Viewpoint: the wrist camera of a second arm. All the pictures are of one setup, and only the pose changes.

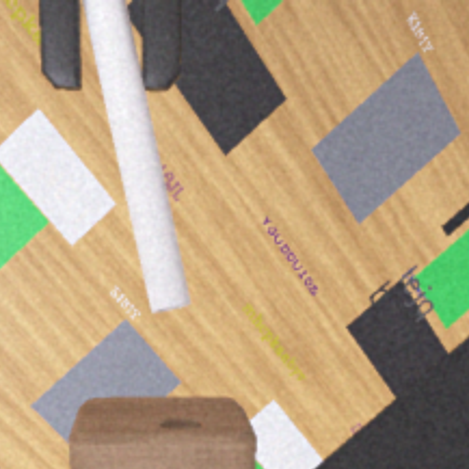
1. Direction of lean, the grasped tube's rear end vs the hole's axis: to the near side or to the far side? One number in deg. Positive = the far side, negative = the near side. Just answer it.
11

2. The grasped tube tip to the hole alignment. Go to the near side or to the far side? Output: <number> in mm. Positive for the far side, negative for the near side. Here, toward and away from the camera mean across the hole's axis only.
-2

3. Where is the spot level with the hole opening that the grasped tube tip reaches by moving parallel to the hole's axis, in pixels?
[171, 421]

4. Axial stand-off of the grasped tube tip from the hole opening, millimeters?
19 mm

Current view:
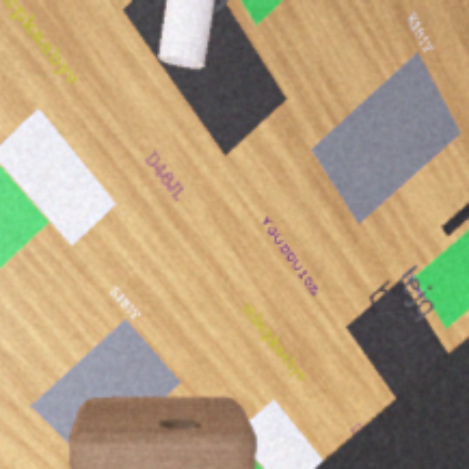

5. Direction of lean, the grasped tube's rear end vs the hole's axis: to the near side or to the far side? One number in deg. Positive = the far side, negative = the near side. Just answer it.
1

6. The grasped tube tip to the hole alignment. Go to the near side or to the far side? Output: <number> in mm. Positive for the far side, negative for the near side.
2

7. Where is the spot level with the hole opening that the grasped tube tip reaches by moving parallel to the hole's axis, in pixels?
[179, 427]

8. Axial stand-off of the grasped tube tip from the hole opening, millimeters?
53 mm

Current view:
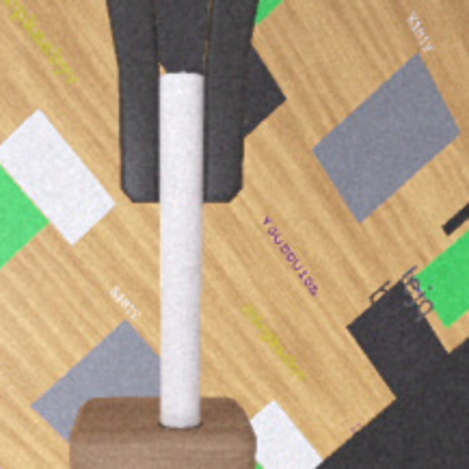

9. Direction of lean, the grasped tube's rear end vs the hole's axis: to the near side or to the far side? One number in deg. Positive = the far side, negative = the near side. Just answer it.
0

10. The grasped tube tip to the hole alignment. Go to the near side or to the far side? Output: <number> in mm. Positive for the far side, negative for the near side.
0

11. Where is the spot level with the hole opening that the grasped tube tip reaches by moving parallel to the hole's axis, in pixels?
[180, 423]

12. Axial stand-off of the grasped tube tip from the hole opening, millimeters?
0 mm

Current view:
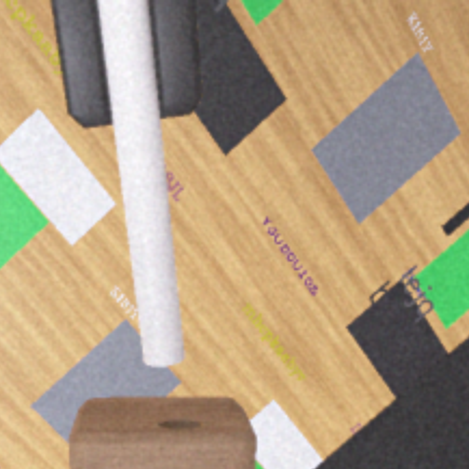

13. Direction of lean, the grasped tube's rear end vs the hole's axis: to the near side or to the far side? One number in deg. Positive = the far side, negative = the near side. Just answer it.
-10

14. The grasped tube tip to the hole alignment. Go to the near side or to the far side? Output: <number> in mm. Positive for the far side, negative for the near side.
3

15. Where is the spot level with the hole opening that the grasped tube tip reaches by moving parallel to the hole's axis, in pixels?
[164, 428]

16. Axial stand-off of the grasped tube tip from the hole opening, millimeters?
11 mm

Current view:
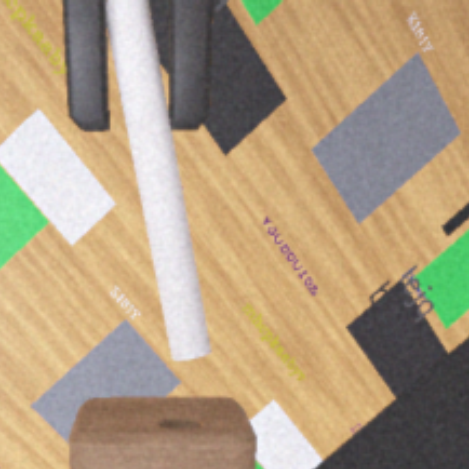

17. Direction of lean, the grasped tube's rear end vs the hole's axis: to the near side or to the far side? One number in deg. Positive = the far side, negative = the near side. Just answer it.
0

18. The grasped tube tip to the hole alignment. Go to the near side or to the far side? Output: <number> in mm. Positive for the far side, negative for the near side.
-1

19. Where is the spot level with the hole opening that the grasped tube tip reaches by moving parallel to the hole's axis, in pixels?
[191, 421]

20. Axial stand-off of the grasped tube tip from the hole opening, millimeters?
11 mm

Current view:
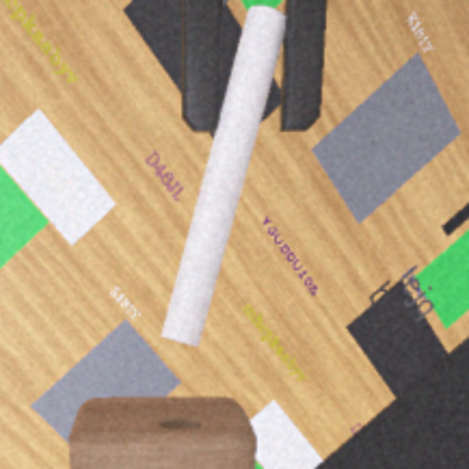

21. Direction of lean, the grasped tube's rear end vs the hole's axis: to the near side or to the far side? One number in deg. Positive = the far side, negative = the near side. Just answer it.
9

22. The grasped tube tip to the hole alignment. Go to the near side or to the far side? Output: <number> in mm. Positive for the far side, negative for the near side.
-5

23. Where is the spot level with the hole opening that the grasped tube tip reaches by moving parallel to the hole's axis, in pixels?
[179, 416]

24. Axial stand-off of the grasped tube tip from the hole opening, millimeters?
13 mm

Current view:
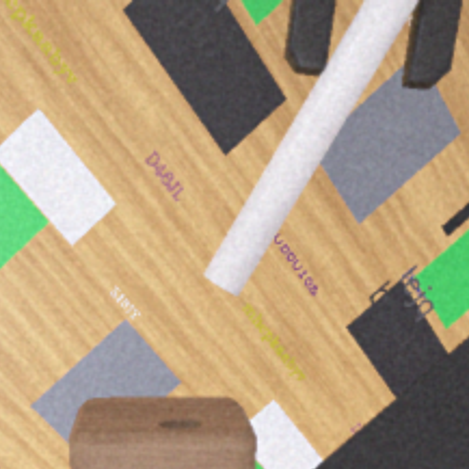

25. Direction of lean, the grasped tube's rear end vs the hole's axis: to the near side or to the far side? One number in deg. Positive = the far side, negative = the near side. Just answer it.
-1

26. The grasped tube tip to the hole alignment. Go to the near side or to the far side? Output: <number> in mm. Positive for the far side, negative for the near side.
-2

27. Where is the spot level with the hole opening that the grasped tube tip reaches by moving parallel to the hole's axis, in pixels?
[218, 421]

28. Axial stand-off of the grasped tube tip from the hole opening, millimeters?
22 mm

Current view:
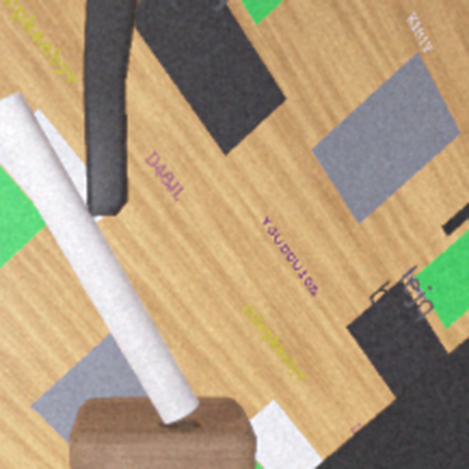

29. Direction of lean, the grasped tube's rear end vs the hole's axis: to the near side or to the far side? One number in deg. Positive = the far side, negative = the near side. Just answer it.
-2

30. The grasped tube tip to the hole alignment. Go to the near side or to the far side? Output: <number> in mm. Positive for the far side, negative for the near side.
4

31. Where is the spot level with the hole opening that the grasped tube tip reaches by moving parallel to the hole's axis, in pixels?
[181, 429]

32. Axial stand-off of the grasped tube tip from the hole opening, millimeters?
3 mm
